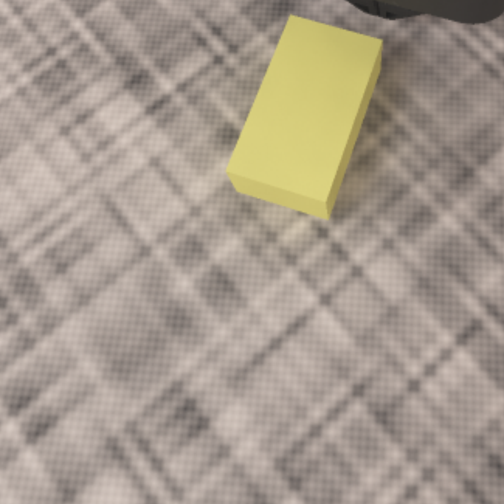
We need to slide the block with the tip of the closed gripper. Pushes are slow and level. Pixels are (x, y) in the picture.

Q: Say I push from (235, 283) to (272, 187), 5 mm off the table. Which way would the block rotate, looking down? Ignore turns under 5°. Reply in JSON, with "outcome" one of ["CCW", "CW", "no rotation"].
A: {"outcome": "no rotation"}
